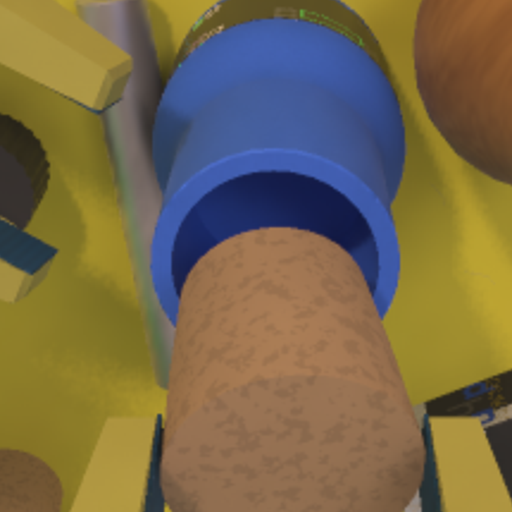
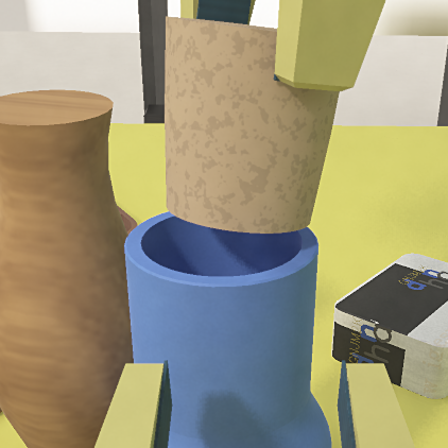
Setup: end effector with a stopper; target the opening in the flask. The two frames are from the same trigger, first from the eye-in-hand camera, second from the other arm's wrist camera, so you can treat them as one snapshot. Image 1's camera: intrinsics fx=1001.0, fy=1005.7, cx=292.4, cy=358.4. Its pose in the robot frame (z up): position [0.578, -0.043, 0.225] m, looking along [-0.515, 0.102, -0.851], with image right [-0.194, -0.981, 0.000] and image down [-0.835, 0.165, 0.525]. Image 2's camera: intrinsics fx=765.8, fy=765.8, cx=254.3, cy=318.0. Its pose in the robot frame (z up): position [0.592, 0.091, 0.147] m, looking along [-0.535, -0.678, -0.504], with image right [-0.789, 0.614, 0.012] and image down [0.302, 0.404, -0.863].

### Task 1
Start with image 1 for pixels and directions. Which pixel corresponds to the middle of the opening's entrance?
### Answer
(275, 269)

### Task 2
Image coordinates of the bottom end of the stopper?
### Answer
(274, 307)

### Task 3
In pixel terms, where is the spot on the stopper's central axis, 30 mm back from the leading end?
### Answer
(290, 444)

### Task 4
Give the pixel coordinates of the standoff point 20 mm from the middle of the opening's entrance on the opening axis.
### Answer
(273, 333)

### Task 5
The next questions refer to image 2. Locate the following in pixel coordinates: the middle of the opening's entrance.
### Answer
(221, 239)

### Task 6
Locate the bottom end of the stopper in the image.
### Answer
(238, 212)

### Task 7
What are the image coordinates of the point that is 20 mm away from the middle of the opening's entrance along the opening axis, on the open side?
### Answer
(220, 145)

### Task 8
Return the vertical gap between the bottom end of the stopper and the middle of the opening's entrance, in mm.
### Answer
5.4 mm

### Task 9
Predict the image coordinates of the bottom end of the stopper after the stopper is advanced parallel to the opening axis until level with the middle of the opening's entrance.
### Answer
(238, 236)

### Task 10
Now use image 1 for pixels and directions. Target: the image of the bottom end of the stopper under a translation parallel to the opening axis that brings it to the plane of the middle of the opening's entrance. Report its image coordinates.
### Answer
(275, 291)

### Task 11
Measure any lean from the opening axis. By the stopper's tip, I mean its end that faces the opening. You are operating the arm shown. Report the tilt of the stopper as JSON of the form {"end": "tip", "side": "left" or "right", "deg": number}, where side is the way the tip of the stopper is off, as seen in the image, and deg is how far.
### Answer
{"end": "tip", "side": "left", "deg": 5}

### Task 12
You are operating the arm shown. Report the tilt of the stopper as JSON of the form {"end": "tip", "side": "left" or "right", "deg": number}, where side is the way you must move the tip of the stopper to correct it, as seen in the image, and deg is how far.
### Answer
{"end": "tip", "side": "right", "deg": 5}

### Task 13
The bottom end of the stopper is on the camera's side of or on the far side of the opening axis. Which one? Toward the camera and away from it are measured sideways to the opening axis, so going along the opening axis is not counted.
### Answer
far side

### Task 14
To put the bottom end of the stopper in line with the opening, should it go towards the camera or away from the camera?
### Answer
towards

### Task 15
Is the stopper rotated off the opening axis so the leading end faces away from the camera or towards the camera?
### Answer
towards
